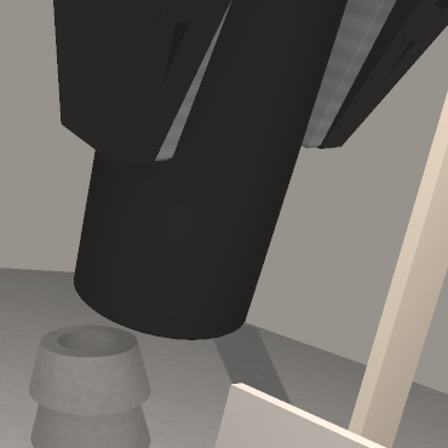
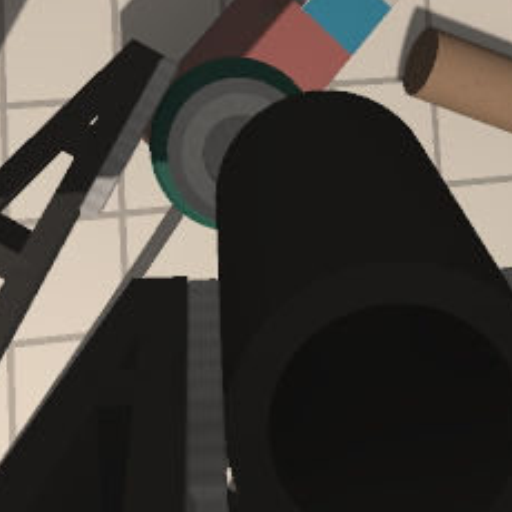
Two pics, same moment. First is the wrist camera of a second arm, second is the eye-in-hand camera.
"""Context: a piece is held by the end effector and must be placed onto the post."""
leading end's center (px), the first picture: (157, 294)
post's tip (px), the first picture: (88, 340)
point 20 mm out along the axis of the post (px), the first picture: (85, 173)
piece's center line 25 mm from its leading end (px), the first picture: (209, 80)
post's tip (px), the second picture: (240, 153)
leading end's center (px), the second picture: (324, 196)
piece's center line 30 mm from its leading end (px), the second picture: (374, 356)
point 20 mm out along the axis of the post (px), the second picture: (247, 164)
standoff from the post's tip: 5 mm
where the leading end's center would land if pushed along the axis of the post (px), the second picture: (319, 191)
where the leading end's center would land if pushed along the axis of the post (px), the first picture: (157, 335)
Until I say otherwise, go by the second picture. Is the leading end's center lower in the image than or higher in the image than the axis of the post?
lower
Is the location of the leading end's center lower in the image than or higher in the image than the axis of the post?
lower
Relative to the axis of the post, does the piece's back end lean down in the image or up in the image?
down
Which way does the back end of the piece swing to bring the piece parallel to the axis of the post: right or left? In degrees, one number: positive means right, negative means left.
-1
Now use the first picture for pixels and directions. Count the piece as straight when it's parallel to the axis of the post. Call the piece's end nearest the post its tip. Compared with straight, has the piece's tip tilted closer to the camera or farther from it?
Farther from the camera.
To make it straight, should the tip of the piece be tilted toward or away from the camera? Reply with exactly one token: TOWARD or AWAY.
TOWARD
